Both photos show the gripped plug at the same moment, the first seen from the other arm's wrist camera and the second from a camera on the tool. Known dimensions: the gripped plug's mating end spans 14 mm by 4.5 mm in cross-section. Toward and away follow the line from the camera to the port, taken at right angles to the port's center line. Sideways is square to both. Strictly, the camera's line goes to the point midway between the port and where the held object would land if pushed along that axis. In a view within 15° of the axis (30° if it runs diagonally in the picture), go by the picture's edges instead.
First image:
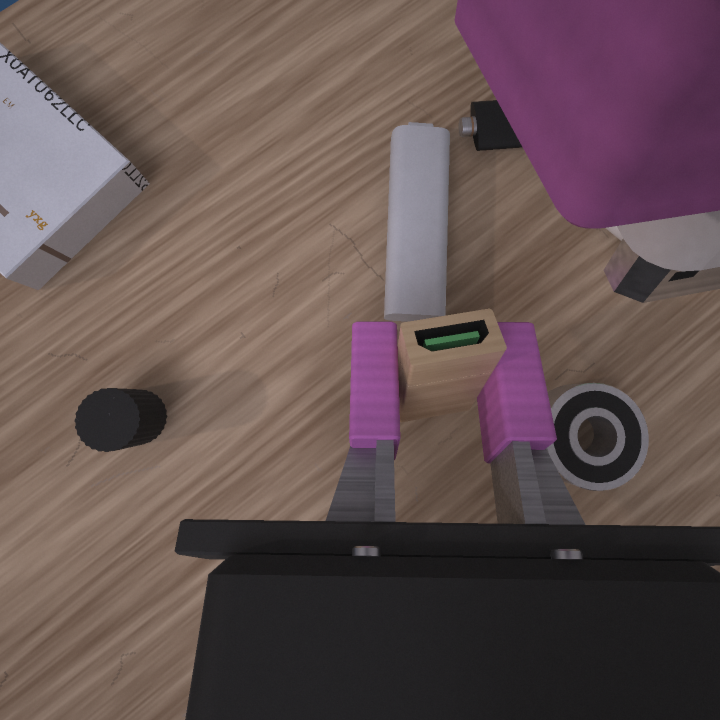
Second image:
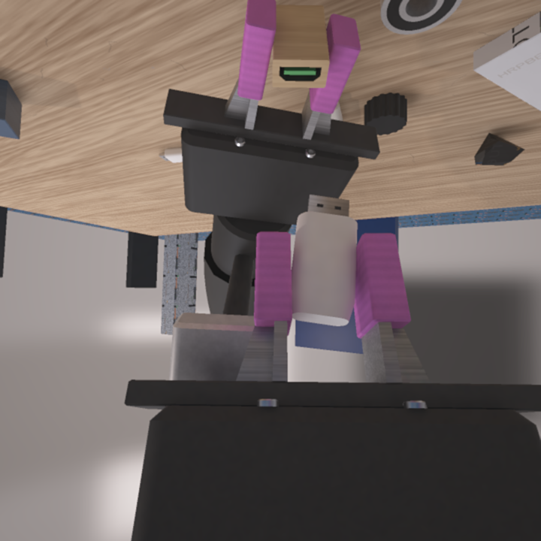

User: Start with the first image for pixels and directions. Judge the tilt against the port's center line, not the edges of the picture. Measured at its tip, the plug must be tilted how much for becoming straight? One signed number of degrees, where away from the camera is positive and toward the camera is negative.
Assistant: -5°

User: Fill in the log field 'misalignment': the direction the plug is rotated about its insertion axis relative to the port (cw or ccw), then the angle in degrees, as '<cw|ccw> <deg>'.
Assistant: cw 3

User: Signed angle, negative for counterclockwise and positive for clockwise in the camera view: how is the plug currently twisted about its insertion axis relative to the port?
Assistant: 3°

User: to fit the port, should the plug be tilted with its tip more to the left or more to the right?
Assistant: left

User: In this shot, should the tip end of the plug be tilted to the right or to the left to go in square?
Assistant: It should be tilted to the left.

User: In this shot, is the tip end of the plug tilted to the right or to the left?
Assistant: It's tilted to the right.

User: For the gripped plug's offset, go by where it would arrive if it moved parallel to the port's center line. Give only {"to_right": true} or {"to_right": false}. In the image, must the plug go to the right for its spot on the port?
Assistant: {"to_right": false}

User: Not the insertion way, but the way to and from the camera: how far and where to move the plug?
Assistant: 6 mm farther from the camera
